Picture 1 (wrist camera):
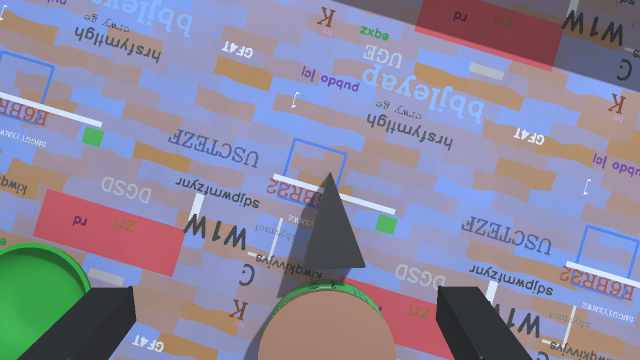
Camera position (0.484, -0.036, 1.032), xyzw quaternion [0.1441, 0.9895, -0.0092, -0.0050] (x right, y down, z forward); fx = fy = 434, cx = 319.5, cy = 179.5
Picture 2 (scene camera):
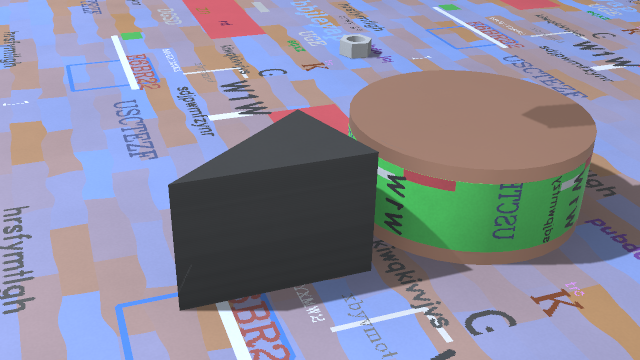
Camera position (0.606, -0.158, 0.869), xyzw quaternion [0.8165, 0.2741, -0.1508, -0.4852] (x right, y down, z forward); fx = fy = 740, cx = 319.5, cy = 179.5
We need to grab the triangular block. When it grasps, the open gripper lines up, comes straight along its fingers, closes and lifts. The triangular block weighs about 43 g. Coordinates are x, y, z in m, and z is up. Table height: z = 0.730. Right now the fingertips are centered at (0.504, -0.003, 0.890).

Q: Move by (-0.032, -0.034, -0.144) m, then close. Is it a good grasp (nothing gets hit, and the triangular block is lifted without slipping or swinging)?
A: Yes

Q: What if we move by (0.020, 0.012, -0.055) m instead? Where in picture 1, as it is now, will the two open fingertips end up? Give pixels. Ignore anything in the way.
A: (151, 310) and (369, 309)

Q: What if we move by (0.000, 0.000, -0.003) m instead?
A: (139, 300) and (433, 299)
